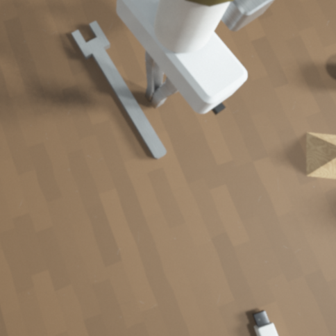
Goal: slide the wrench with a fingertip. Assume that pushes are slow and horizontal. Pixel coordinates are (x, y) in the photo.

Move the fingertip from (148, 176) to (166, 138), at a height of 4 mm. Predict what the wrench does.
It slides, and turns counterclockwise by about 15° (seen from above).
